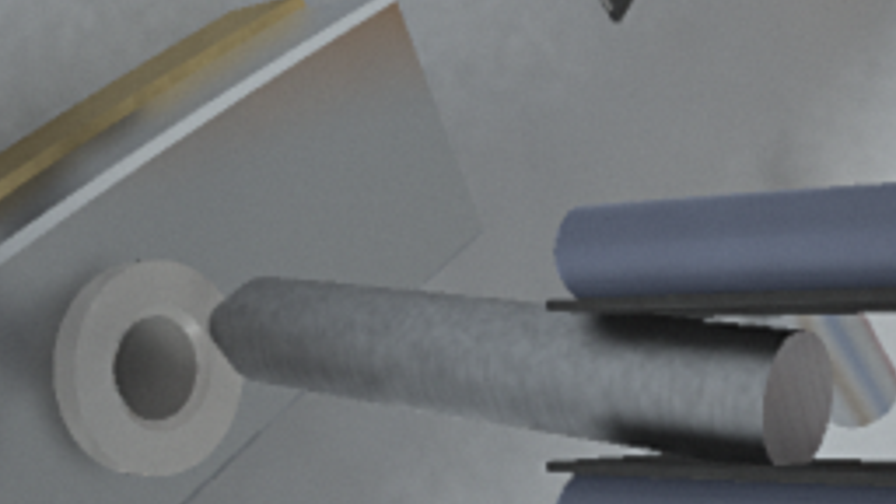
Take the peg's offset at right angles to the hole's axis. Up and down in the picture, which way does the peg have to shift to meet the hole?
Down

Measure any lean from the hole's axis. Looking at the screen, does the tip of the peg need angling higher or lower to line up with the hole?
Lower

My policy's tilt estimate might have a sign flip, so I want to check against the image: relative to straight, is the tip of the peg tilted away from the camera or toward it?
The tip is tilted away from the camera.

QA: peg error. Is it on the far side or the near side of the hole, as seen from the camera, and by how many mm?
Far side, 5.8 mm

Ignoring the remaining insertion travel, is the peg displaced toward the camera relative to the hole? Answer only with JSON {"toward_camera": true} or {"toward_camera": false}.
{"toward_camera": false}
